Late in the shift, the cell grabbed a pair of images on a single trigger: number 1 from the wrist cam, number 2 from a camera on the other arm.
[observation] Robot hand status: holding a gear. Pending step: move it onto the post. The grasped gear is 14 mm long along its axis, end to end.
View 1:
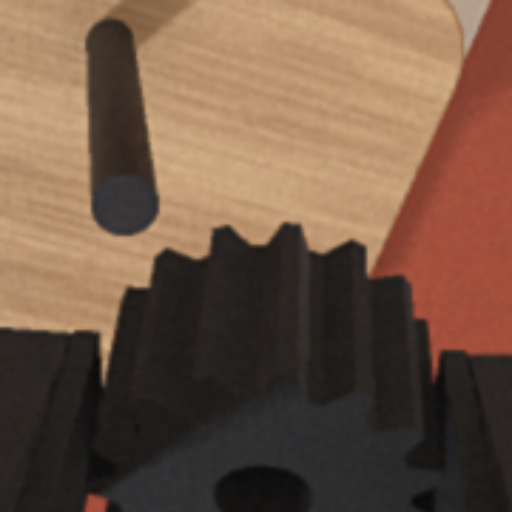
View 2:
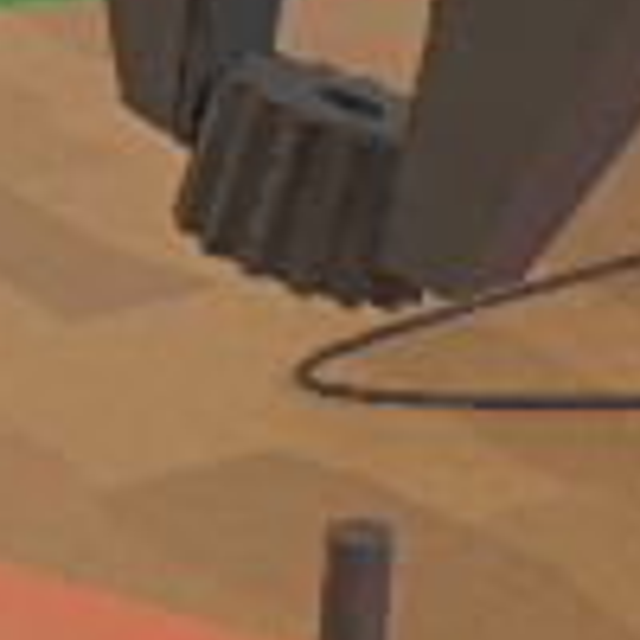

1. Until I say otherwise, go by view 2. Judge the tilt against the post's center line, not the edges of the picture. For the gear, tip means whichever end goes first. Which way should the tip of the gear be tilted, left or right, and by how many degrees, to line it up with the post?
Right, 15 degrees
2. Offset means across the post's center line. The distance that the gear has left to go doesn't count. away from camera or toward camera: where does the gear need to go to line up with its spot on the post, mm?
toward camera, 7 mm
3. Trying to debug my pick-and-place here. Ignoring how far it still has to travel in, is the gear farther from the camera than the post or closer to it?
Farther
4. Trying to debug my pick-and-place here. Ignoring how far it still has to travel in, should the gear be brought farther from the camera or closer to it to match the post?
Closer
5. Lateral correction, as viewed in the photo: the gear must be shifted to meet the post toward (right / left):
Right
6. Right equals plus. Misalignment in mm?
-7 mm
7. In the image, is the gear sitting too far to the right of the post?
No
